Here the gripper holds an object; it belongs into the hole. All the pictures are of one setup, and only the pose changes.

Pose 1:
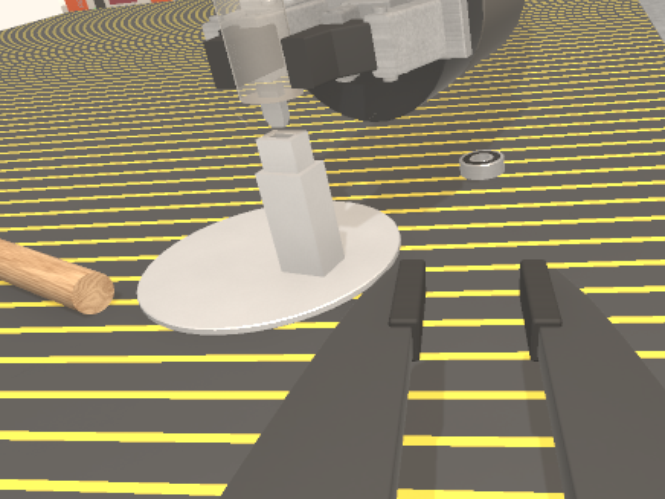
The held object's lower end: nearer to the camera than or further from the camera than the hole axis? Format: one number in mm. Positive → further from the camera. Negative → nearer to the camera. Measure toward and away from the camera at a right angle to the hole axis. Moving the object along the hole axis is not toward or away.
0.0
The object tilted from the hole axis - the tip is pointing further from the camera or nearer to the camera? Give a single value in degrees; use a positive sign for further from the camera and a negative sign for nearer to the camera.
0
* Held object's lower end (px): [279, 126]

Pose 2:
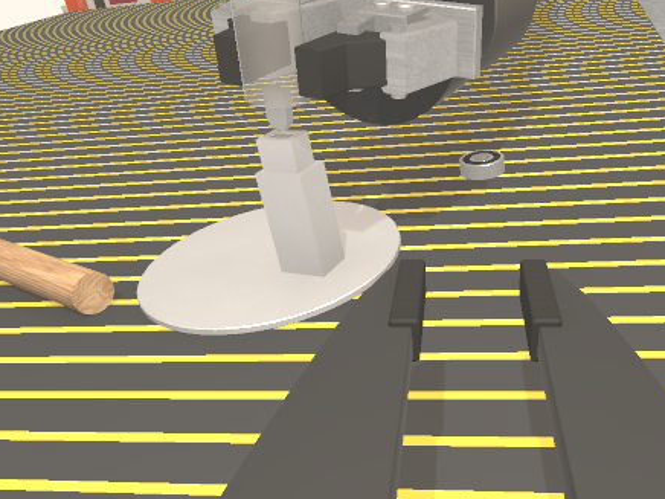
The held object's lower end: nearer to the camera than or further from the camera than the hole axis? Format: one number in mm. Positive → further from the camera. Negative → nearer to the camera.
-1.9
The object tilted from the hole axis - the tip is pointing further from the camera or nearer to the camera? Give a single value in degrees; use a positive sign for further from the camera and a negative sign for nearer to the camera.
5
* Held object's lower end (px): [281, 128]

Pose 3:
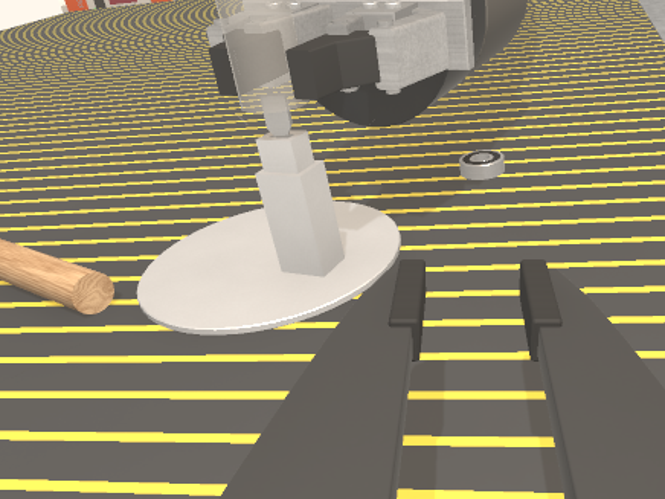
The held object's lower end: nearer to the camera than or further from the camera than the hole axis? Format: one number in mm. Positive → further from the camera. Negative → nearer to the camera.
-0.2
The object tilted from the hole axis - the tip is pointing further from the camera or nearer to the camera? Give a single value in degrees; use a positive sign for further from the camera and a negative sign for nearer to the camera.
2
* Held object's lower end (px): [281, 134]
